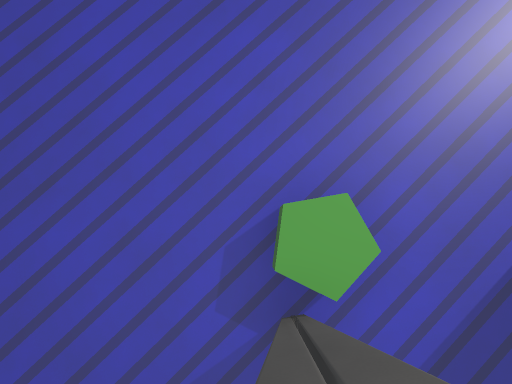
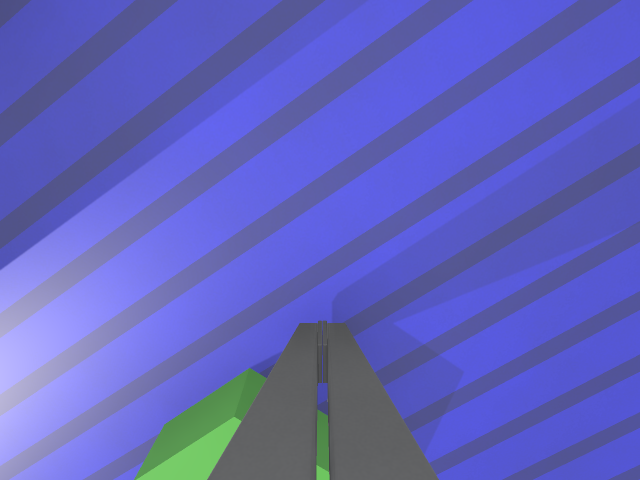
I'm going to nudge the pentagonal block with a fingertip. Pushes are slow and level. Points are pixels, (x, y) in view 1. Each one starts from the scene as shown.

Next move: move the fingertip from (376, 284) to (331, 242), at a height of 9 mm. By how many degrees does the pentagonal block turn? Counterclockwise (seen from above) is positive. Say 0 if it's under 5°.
8

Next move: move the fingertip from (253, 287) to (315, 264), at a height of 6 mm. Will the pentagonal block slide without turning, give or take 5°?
No.

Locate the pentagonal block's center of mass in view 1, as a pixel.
(320, 242)
